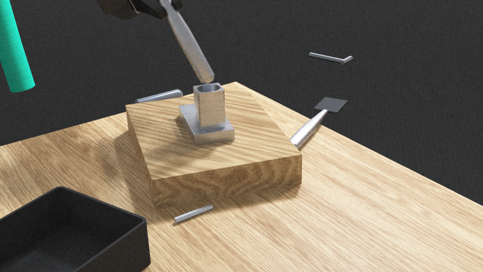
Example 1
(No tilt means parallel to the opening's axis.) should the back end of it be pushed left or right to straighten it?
right

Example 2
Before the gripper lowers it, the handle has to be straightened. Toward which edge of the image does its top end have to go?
Right

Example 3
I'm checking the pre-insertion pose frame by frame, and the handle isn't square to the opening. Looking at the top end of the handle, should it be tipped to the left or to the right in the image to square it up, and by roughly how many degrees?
To the right, about 25°

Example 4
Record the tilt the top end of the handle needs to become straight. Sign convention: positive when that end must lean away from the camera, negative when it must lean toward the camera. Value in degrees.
-9°

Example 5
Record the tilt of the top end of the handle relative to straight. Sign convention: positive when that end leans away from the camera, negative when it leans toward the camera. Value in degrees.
9°

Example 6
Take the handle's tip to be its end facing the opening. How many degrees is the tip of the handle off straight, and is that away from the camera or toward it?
9°, toward the camera
